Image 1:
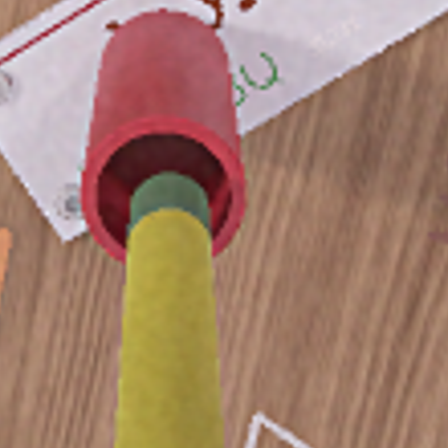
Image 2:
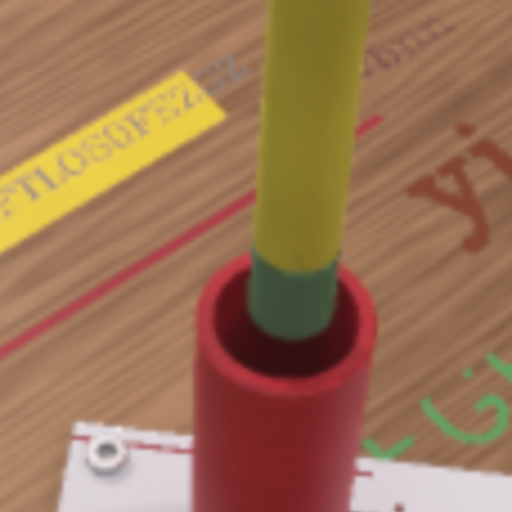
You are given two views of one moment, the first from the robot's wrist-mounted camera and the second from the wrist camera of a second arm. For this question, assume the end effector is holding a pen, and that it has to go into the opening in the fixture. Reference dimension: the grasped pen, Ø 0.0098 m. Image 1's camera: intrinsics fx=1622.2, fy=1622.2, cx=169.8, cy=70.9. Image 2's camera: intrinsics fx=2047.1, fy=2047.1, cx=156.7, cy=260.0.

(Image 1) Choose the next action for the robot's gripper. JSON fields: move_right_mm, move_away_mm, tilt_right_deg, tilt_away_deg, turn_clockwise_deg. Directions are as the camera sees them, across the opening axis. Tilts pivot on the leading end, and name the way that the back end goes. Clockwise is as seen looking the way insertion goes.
{"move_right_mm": -0.8, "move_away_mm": -0.4, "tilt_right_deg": 0, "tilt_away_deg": 0, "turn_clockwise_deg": 0}
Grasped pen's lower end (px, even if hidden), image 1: x=169, y=207
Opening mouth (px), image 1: x=163, y=196
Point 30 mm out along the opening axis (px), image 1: x=162, y=290
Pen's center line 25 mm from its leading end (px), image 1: x=169, y=286
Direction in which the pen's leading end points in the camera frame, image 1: [0.00, -0.27, 0.96]
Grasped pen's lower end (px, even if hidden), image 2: x=290, y=308
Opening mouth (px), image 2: x=286, y=318
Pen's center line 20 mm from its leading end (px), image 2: x=300, y=202
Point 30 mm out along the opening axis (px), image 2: x=301, y=154
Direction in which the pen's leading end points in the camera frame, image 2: [0.00, 0.59, 0.80]
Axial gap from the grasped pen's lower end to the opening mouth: 3 mm
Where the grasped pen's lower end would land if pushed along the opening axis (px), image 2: x=289, y=323
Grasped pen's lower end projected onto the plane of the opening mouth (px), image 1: x=169, y=199
